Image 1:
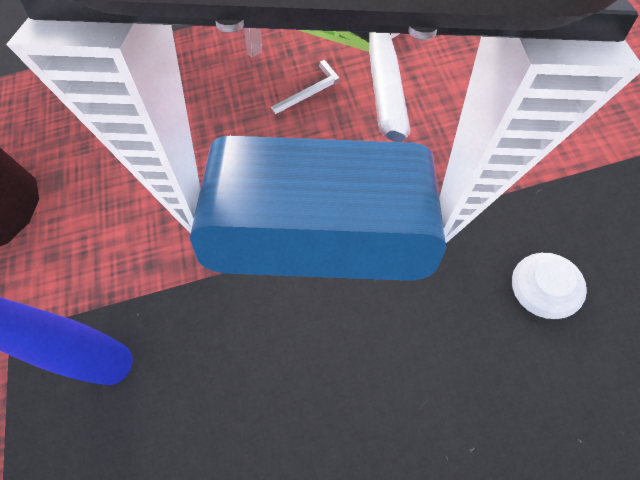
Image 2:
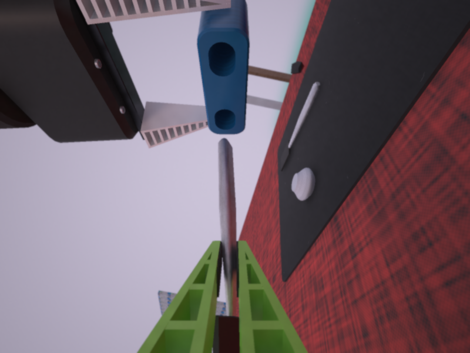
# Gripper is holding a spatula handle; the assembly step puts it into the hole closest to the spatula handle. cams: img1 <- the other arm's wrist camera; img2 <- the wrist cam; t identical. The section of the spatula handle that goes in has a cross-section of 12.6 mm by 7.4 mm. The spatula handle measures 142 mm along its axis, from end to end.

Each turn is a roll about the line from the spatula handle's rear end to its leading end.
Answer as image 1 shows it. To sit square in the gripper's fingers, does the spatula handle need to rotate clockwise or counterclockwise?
counterclockwise
